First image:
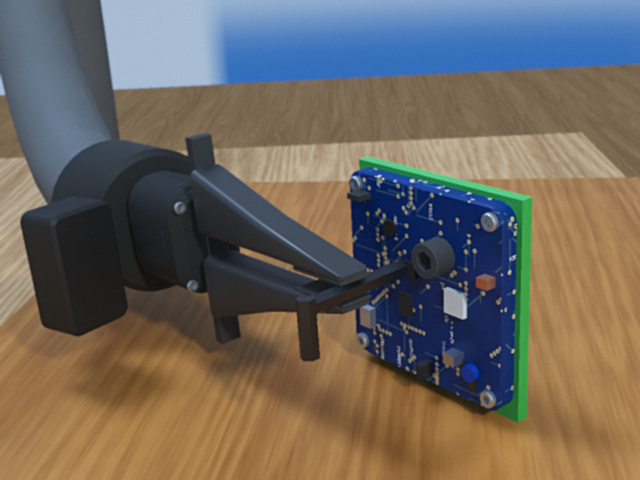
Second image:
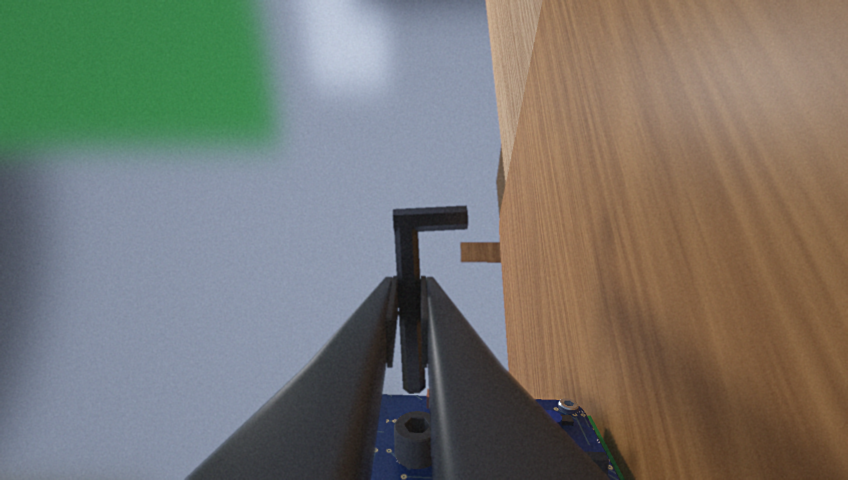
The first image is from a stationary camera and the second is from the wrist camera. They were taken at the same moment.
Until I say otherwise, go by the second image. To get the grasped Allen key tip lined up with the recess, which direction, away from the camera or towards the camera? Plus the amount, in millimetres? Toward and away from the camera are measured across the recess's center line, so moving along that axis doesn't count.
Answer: 0.2 mm towards

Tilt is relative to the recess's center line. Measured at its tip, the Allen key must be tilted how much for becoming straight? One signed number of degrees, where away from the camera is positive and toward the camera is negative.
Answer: +8°

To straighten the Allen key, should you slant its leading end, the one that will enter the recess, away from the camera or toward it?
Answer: away

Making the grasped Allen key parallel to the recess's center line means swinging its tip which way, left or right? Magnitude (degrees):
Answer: 2° left
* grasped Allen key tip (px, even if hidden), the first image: [401, 268]
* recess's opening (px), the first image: [423, 261]
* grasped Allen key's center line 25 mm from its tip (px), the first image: [355, 287]
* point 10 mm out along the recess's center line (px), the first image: [404, 269]
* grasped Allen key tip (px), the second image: [414, 389]
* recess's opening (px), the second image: [417, 424]
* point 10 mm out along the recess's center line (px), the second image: [416, 394]
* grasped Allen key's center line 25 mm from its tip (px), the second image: [410, 305]
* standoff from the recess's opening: 11.6 mm
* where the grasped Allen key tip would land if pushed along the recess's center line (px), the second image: [414, 424]
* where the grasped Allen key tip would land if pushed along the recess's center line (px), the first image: [423, 260]

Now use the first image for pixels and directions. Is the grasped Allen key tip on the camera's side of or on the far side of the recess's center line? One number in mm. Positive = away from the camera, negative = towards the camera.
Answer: -0.4
